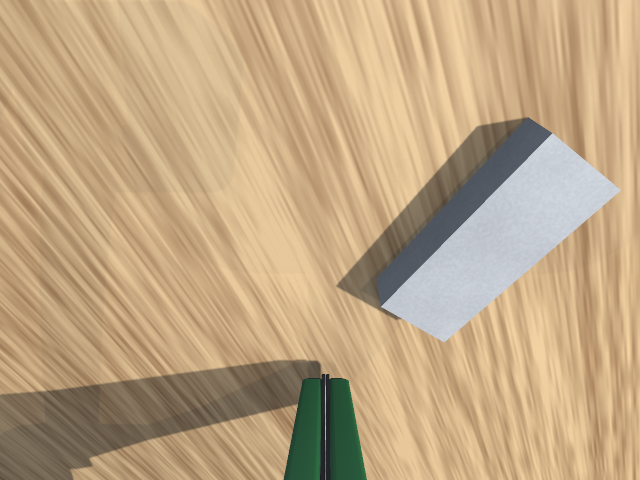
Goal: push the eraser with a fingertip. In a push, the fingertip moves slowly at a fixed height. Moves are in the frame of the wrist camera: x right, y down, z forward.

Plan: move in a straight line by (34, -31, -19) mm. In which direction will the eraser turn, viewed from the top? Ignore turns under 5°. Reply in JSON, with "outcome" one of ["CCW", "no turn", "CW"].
{"outcome": "CCW"}

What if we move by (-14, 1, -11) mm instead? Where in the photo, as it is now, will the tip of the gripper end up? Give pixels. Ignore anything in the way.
(272, 415)
